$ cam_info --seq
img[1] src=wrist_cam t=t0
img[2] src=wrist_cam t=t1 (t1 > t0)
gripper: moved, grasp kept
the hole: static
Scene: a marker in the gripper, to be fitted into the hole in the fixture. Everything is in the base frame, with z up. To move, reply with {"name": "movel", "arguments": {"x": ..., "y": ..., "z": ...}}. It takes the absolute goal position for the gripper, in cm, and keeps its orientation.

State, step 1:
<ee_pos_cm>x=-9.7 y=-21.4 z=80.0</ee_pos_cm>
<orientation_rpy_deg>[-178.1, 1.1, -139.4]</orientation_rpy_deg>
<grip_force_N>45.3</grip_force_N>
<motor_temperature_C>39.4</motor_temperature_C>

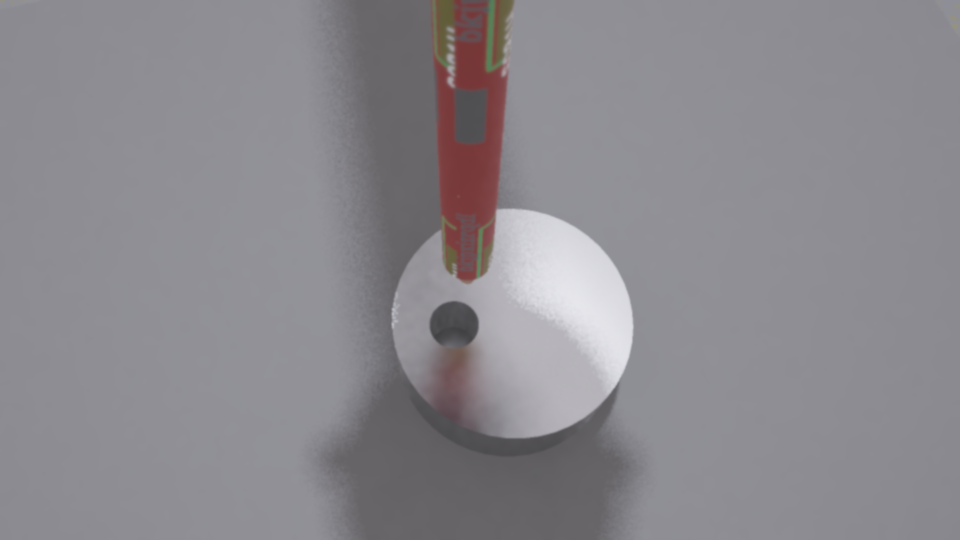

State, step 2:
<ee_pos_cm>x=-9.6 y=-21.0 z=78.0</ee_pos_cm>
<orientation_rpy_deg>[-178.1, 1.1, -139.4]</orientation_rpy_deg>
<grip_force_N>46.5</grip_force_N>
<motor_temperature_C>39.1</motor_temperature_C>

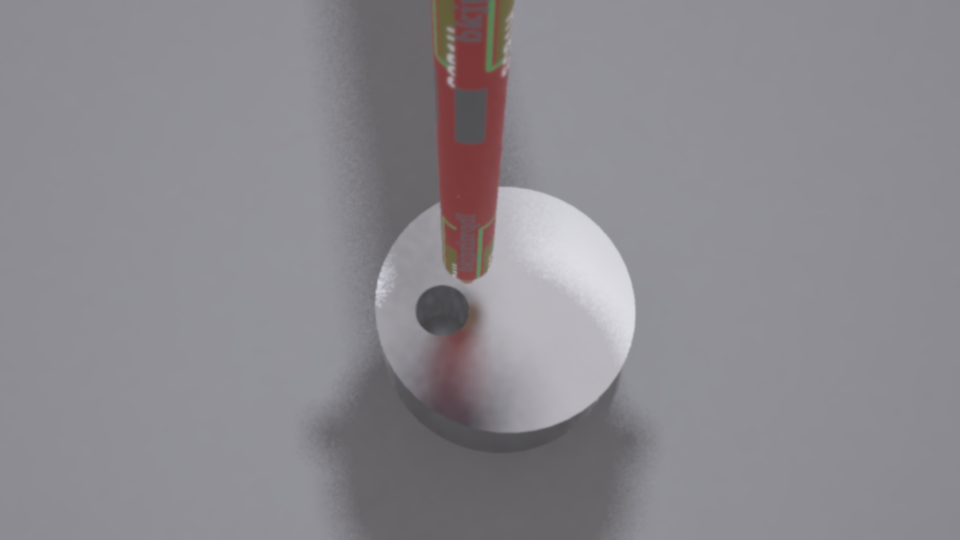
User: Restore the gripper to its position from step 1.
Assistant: {"name": "movel", "arguments": {"x": -9.7, "y": -21.4, "z": 80.0}}
